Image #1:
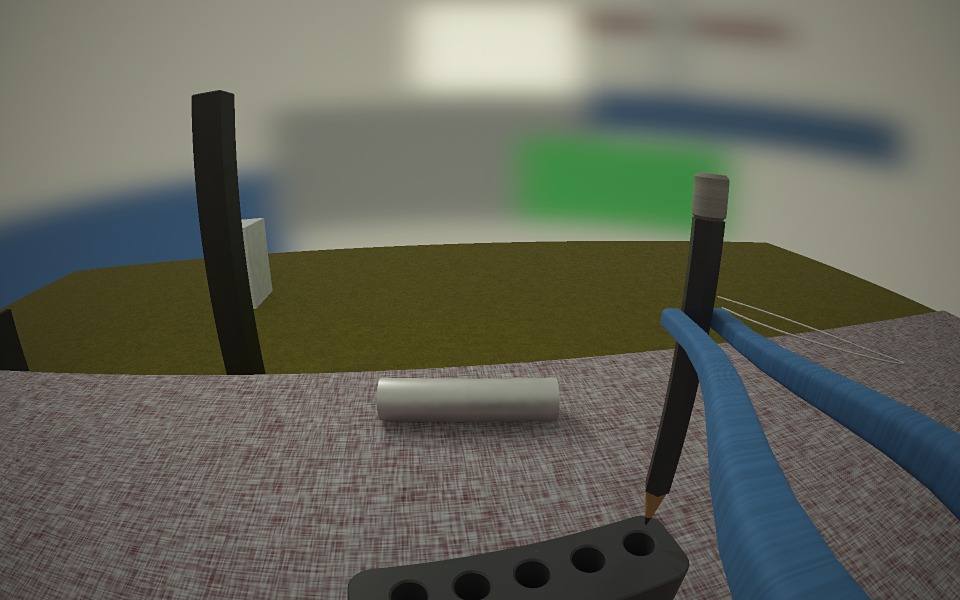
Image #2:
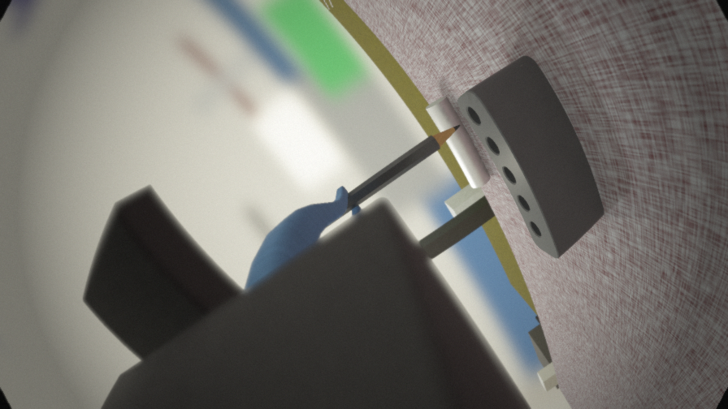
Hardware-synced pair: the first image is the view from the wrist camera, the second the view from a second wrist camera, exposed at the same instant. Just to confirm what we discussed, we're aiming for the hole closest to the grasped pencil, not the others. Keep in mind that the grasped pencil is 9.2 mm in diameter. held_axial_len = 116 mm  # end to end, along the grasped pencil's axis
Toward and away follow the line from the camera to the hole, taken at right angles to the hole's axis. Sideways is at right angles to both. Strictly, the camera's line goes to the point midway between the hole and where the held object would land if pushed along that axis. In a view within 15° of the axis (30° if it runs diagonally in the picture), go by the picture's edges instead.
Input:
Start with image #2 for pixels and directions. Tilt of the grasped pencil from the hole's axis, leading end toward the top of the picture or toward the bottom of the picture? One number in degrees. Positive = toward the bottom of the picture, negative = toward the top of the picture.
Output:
0.0
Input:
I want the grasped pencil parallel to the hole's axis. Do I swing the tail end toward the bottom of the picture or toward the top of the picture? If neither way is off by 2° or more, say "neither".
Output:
neither
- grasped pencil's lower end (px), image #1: [645, 523]
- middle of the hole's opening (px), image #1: [639, 542]
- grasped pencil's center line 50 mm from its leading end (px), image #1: [678, 405]
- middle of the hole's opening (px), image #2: [473, 116]
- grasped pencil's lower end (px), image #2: [459, 125]
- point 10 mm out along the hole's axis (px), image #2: [460, 124]
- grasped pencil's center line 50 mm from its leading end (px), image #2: [388, 174]
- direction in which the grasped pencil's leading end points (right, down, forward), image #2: [0.81, -0.56, -0.17]
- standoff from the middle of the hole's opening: 10.4 mm
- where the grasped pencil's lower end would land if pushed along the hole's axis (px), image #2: [473, 116]
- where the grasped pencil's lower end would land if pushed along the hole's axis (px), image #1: [639, 542]
